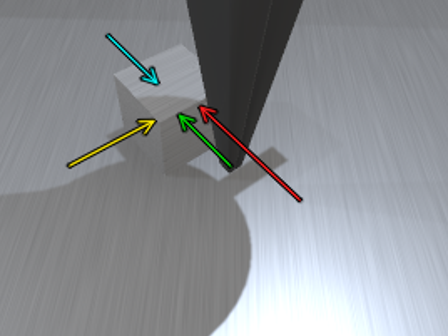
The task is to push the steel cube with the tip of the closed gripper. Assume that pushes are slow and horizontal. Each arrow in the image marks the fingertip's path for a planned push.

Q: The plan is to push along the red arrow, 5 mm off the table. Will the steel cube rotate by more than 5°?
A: Yes.
